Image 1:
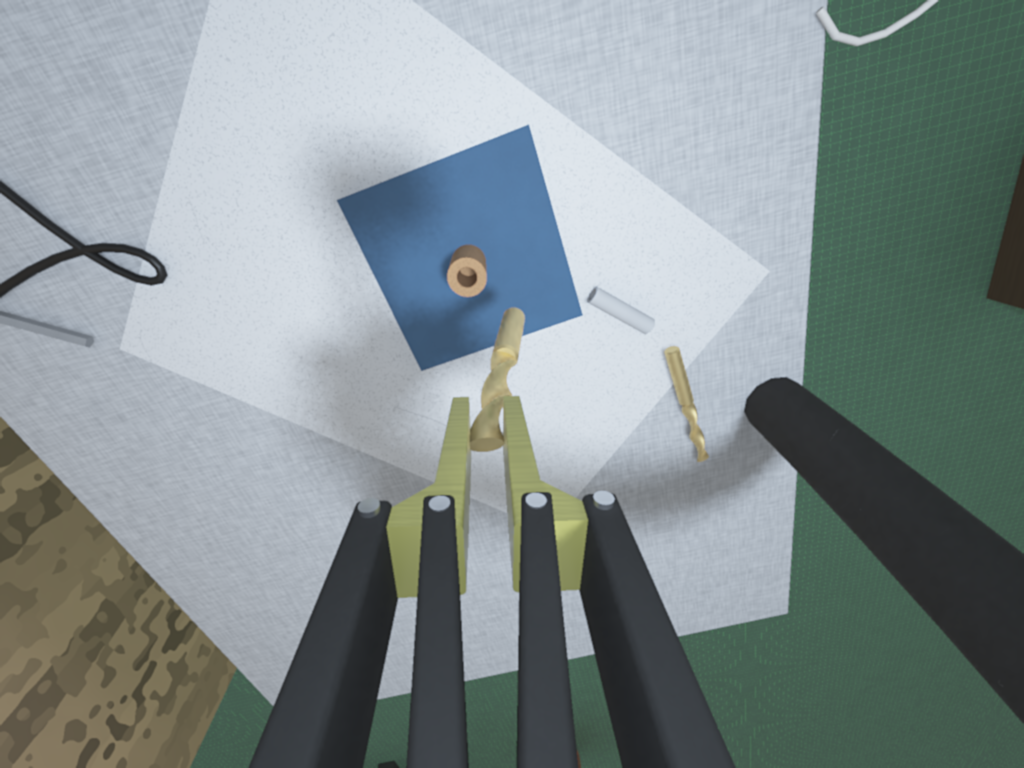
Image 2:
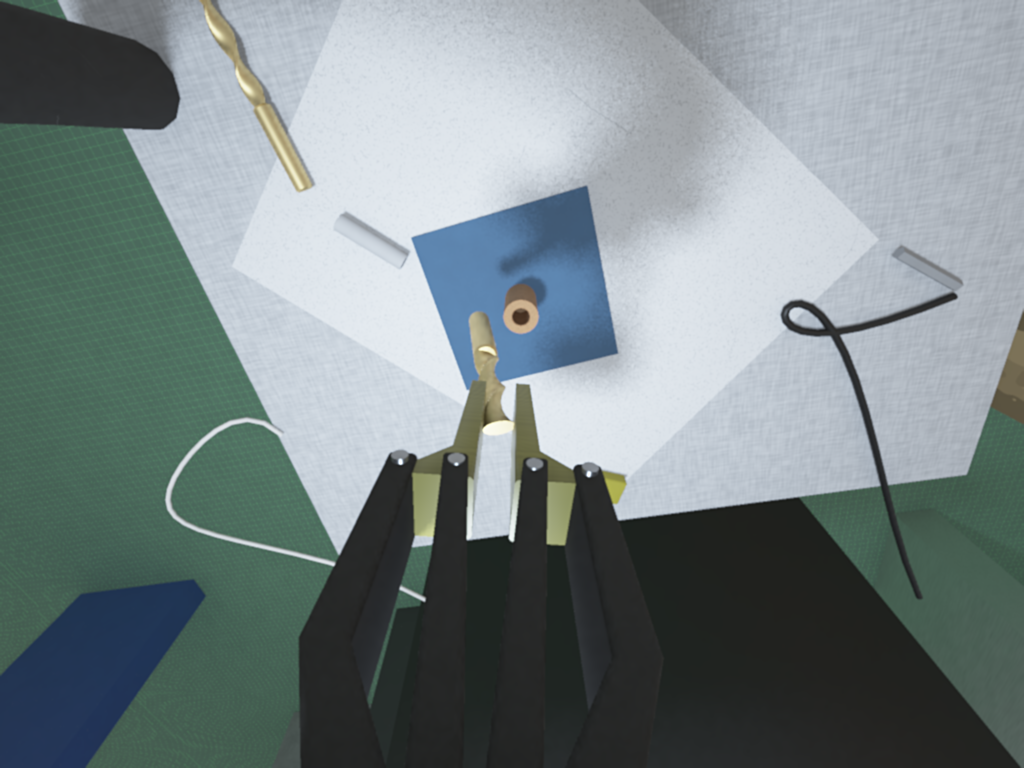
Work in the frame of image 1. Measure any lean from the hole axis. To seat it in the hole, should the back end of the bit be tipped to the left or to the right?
right
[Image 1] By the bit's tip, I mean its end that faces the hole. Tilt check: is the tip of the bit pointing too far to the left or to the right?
right
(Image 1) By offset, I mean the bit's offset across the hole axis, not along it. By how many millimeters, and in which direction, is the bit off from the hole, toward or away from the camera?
11.6 mm away from the camera
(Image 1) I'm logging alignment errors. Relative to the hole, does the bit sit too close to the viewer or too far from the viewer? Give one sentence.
It sits too far from the viewer.
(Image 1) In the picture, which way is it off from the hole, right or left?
right
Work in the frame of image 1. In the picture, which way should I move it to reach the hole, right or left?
left
